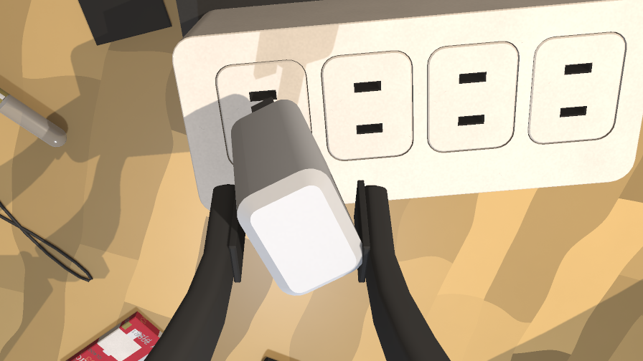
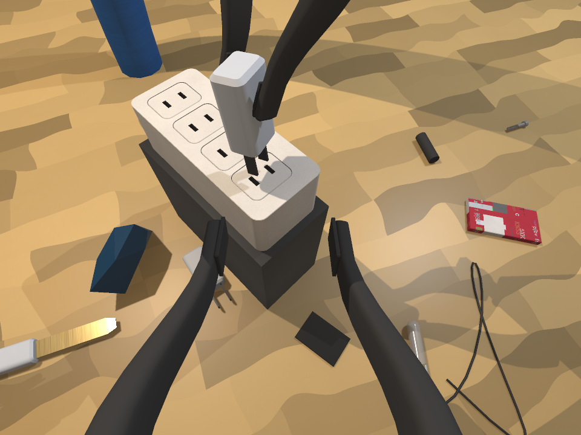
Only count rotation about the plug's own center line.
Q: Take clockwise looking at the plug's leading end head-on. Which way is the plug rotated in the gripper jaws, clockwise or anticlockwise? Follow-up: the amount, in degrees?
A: 25° clockwise

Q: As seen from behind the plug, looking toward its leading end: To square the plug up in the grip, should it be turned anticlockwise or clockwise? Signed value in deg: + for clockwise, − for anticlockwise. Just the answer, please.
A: 25

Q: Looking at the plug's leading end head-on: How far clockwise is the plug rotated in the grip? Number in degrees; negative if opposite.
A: 25

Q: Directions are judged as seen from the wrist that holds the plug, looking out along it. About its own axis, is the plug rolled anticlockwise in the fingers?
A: Yes

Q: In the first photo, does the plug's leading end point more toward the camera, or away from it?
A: Away
